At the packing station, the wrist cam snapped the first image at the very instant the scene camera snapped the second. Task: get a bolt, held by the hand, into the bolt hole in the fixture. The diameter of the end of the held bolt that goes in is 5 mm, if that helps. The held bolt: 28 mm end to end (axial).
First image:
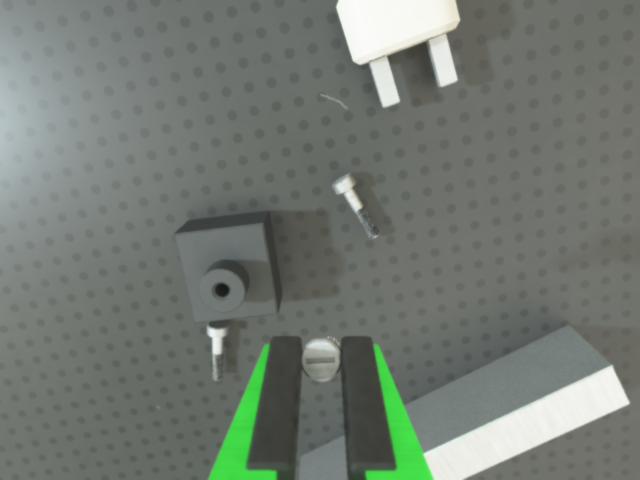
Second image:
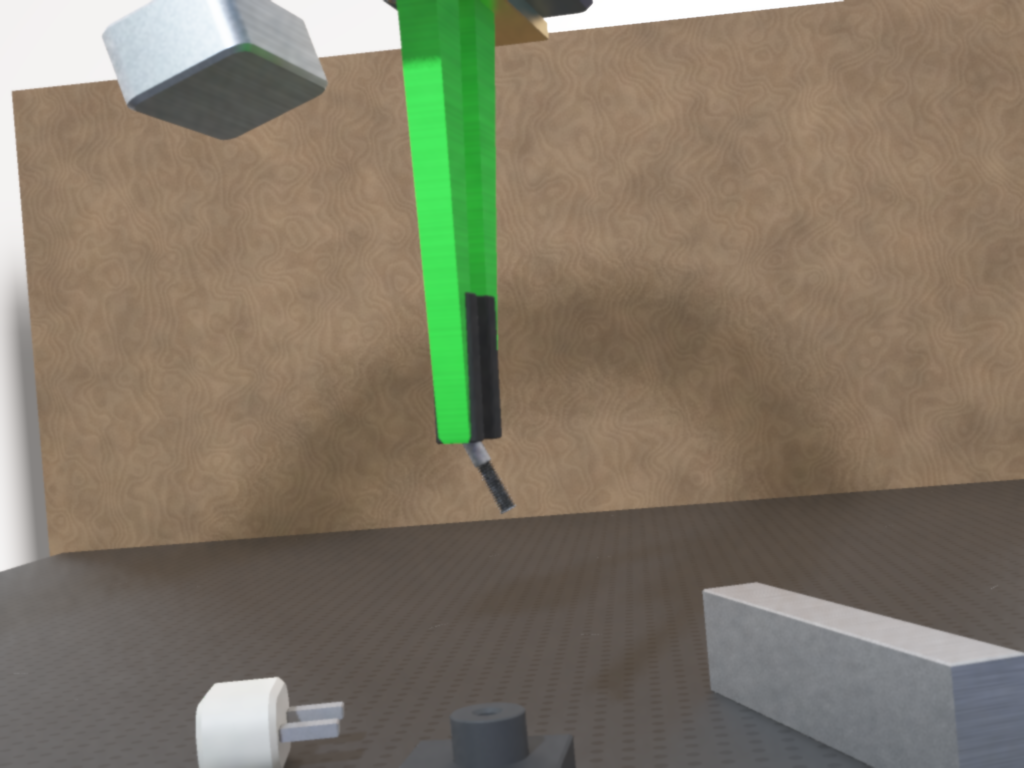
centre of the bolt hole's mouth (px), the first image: [221, 291]
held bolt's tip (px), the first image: [330, 344]
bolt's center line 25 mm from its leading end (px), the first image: [322, 358]
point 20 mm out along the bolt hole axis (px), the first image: [209, 315]
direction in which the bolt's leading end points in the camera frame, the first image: [0.10, 0.10, 0.99]
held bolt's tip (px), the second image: [508, 509]
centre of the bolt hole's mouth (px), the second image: [487, 711]
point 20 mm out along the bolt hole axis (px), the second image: [480, 627]
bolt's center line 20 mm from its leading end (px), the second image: [472, 444]
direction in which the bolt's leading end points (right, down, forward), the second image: [0.48, 0.88, -0.02]
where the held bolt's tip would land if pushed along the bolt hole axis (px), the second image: [522, 673]
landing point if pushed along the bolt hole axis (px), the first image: [328, 285]
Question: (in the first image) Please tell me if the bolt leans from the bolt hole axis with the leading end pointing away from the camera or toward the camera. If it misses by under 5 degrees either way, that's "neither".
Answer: away
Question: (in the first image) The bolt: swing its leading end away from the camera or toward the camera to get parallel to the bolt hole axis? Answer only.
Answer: toward
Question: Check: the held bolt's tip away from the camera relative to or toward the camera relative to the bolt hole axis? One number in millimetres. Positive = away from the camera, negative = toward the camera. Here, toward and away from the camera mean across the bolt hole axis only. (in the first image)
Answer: -12.7
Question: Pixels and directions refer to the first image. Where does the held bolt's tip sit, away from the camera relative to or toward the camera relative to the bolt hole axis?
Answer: toward
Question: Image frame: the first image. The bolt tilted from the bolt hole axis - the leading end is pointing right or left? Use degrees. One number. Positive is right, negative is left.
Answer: 11
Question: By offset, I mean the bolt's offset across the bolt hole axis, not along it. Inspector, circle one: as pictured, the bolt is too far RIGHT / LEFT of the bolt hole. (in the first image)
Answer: Right
